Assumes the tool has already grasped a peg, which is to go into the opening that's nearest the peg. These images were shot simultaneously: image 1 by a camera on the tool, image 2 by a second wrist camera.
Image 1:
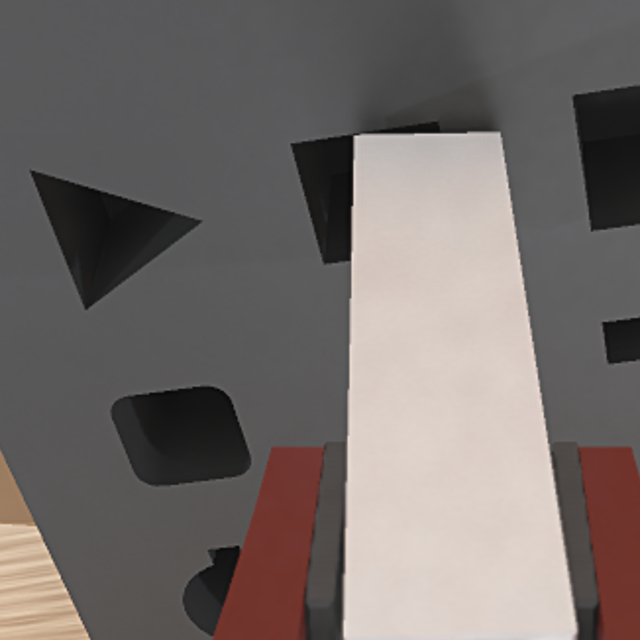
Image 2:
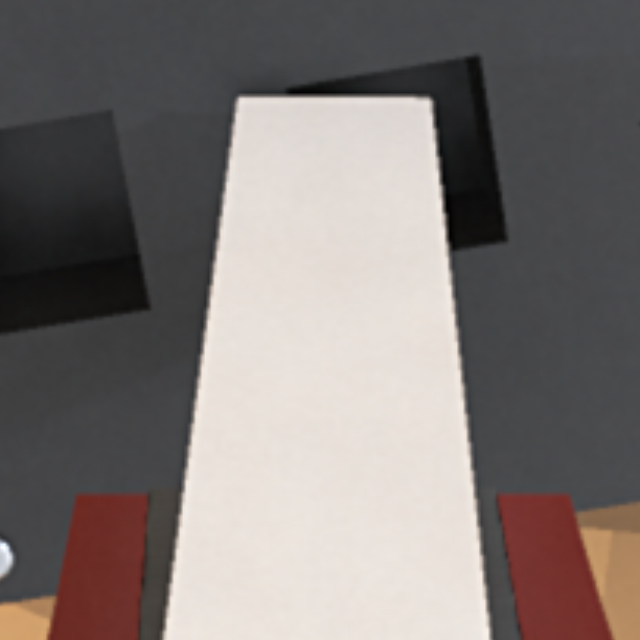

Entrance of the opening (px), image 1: (378, 195)
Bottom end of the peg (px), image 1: (428, 198)
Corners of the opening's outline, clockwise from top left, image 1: (290, 143), (438, 121), (463, 244), (323, 264)
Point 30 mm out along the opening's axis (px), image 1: (370, 345)
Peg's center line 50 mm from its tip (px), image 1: (442, 423)
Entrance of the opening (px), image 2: (398, 165)
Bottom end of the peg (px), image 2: (333, 185)
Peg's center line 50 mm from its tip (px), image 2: (329, 438)
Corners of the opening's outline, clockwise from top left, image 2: (285, 87), (480, 54), (508, 242), (317, 274)
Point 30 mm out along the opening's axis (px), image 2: (421, 251)
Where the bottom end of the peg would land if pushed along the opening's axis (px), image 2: (332, 178)
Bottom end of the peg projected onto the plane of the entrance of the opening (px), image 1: (428, 186)

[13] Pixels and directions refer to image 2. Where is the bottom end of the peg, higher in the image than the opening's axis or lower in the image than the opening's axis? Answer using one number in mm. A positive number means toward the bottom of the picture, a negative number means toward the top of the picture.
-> 1.3

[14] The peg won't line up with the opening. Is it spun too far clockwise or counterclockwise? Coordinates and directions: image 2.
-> It's spun 10° too far clockwise.

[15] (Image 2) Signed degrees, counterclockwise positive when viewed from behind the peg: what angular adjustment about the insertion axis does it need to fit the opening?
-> +10

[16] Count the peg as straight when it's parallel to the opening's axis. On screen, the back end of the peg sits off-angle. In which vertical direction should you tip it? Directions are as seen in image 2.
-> Up

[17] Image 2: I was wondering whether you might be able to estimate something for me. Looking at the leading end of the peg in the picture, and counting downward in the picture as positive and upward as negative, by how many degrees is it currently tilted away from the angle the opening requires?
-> -7°
